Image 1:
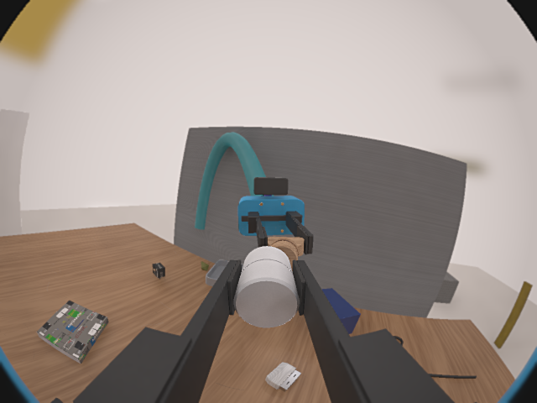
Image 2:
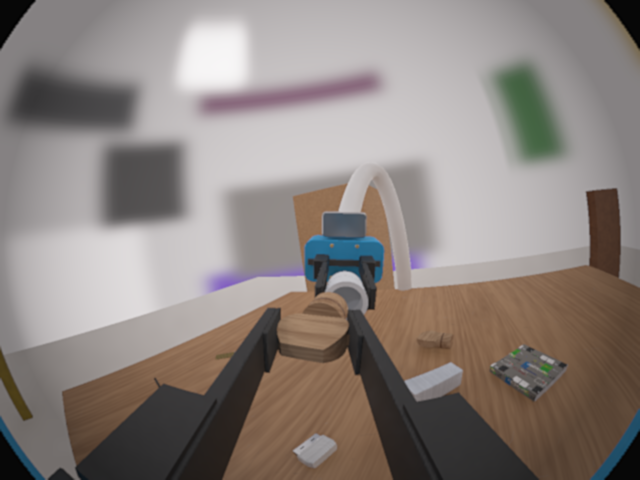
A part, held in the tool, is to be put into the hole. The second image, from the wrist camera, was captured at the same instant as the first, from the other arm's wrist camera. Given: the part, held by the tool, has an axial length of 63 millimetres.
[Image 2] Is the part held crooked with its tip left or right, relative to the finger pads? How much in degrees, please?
15° right

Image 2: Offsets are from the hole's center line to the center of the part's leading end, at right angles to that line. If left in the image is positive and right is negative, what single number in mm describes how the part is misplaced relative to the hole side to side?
+11 mm

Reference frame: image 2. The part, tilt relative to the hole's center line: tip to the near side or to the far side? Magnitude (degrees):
2° to the near side

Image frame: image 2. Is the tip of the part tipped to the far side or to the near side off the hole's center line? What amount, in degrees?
2° to the near side
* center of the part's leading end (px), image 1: (281, 261)
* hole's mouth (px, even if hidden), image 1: (267, 267)
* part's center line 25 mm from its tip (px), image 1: (283, 251)
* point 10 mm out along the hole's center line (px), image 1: (267, 262)
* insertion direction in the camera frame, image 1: [0.00, 0.12, -0.99]
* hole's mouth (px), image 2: (345, 303)
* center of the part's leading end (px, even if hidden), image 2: (329, 309)
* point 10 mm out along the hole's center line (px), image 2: (345, 307)
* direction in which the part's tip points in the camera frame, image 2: [0.25, -0.06, 0.97]
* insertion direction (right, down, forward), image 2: [0.09, -0.02, 1.00]
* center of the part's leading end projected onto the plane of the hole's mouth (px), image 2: (330, 303)
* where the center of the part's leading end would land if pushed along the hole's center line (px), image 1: (282, 268)
